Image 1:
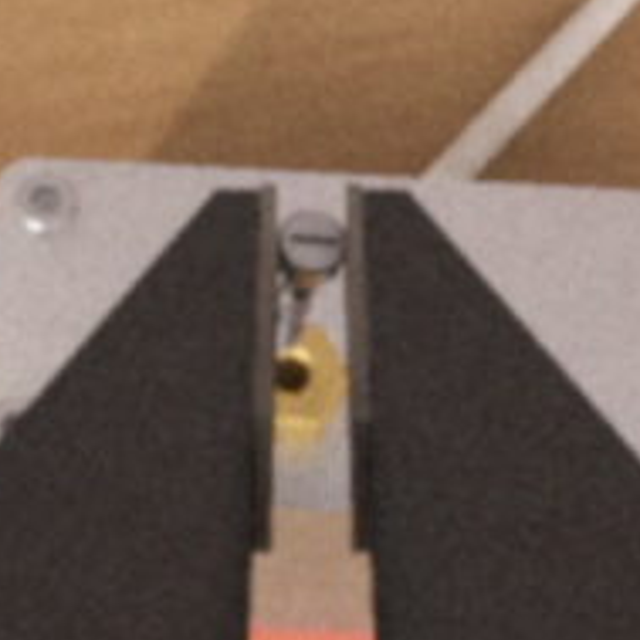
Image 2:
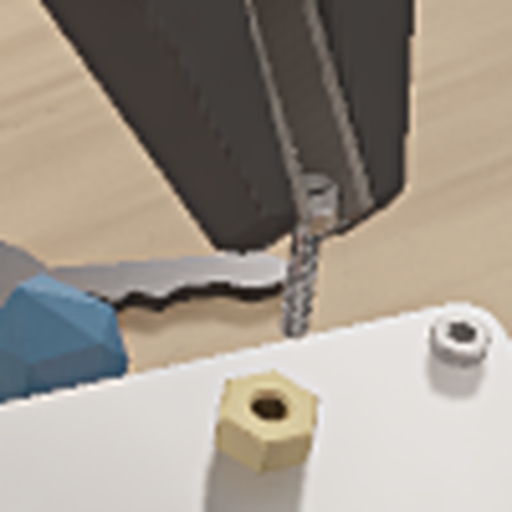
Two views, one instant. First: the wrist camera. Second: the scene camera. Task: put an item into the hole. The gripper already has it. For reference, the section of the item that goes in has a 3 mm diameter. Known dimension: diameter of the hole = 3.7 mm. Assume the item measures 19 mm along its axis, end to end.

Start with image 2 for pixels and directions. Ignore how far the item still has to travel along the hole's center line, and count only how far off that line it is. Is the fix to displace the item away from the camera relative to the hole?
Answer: No

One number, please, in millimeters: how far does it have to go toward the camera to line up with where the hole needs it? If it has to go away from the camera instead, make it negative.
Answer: +1.2 mm

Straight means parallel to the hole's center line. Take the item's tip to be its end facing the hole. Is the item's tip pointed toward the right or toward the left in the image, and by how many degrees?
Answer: Toward the right, 4°

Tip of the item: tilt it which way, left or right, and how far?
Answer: 4° to the left

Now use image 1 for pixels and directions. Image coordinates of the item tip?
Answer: x=283, y=336

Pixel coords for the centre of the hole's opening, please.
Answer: x=291, y=371

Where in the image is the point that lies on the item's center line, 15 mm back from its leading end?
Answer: x=306, y=262

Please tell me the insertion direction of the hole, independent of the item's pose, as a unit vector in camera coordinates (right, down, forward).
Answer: [-0.05, 0.62, 0.79]

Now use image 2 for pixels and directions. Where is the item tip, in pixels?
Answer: x=293, y=330

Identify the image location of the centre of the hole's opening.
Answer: x=270, y=405

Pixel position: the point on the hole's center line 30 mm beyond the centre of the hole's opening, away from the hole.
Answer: x=323, y=189

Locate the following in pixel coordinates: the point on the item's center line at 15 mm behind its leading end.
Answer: x=308, y=223

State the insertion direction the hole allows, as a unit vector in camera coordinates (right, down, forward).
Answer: [-0.15, 0.65, 0.74]

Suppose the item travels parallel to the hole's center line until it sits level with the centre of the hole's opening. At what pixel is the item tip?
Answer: x=277, y=398

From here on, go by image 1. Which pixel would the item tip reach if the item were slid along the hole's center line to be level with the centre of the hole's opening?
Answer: x=279, y=379
